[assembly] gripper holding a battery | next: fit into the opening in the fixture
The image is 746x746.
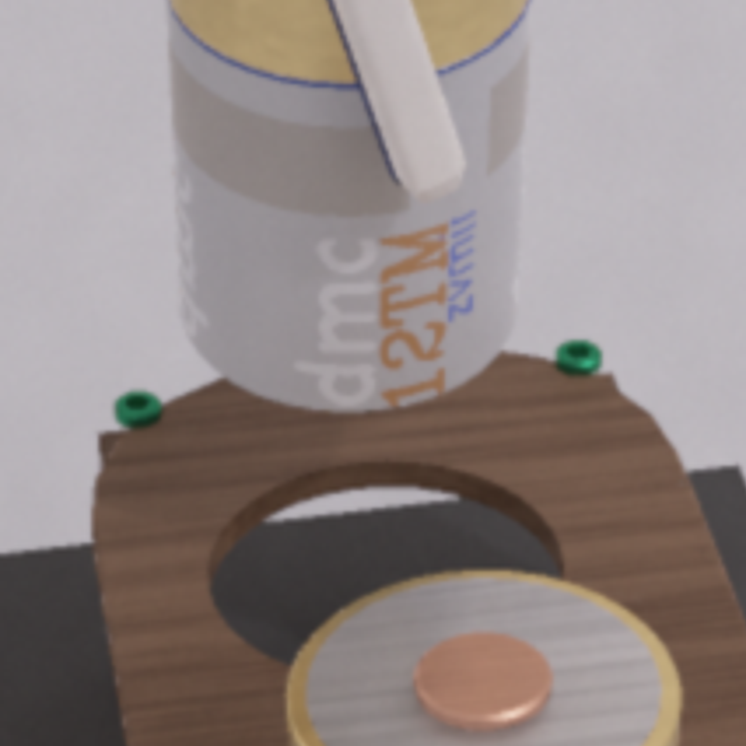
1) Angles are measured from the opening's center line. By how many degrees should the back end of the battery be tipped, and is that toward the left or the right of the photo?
1.5°, toward the left.
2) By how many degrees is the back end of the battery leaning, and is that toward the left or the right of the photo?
1.5°, toward the right.
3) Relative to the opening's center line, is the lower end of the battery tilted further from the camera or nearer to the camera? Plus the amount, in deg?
Further, 5.3 degrees
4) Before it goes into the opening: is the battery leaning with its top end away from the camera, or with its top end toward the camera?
toward
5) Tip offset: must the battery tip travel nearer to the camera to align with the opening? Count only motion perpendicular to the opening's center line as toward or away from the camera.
Yes
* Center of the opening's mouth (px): (385, 567)
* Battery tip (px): (348, 304)
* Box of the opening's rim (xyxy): [207, 461, 562, 681]
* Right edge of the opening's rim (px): (562, 561)
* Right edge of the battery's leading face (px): (516, 302)
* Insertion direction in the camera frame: [0.04, 0.74, 0.67]
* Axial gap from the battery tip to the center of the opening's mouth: 19.5 mm
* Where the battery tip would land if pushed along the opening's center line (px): (355, 507)
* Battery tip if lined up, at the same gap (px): (379, 362)
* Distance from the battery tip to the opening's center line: 8.2 mm
